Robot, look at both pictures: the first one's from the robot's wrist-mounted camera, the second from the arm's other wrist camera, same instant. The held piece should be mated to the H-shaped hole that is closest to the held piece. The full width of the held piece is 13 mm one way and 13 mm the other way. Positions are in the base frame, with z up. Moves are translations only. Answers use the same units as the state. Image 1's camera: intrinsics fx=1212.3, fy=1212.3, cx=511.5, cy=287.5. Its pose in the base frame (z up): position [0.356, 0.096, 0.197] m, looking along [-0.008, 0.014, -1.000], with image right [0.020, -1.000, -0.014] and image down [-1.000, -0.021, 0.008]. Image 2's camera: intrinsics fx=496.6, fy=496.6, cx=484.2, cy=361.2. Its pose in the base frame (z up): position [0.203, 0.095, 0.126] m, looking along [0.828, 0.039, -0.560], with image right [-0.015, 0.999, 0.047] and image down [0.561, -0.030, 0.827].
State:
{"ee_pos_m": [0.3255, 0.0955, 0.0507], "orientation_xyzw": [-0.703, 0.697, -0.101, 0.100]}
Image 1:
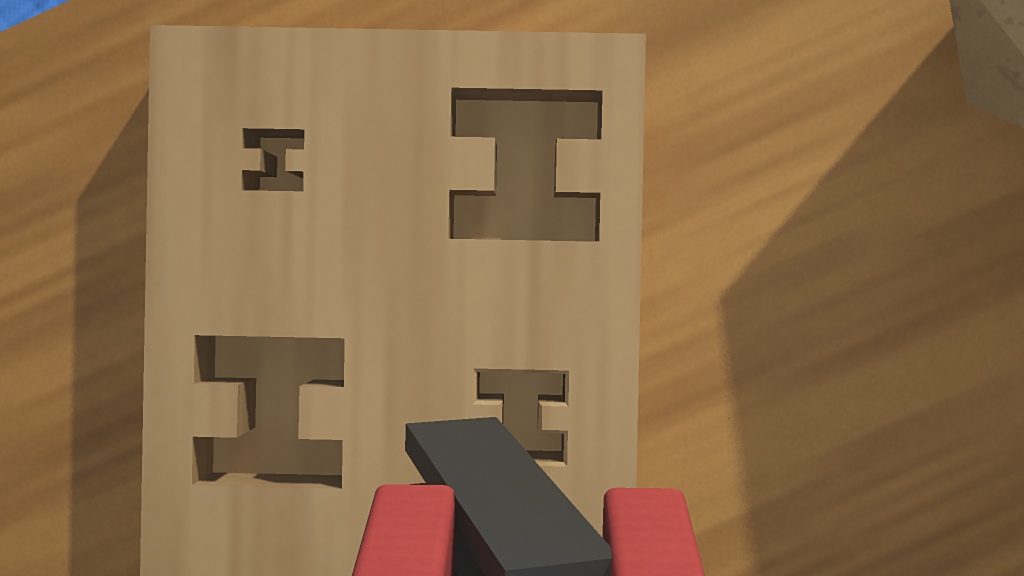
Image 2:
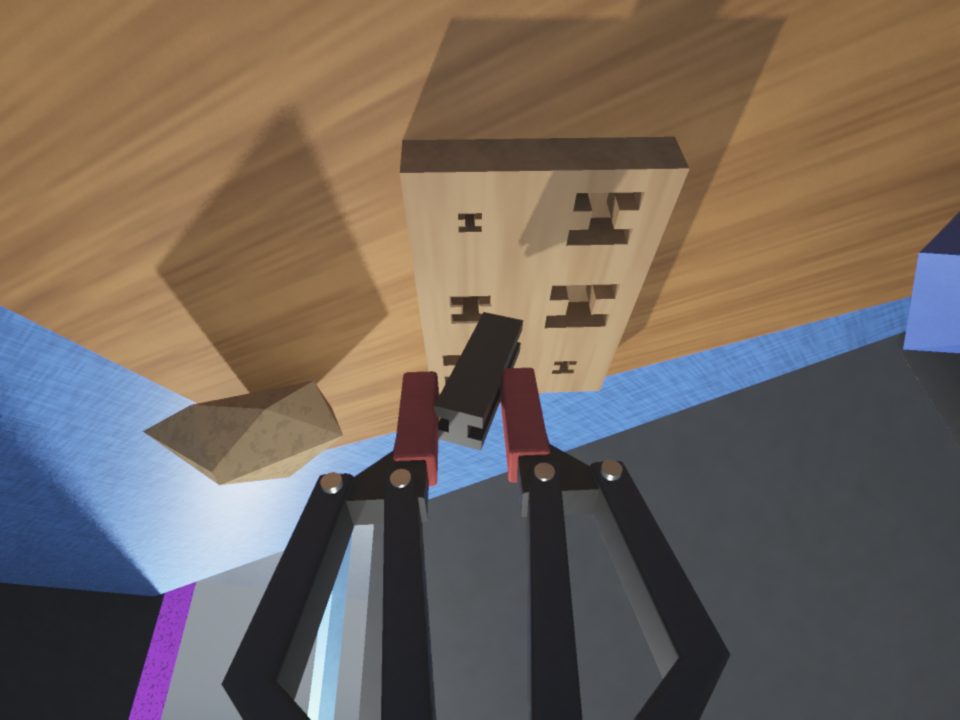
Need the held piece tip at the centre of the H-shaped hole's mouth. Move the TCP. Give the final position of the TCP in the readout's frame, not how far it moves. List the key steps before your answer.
Now at [0.3255, 0.0955, 0.0507]
Move by [0.0051, -0.0096, -0.0138]
x: 0.3255 + 0.0051 = 0.3306
y: 0.0955 - 0.0096 = 0.0859
z: 0.0507 - 0.0138 = 0.0369
So: [0.3306, 0.0859, 0.0369]

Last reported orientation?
[-0.703, 0.697, -0.101, 0.100]
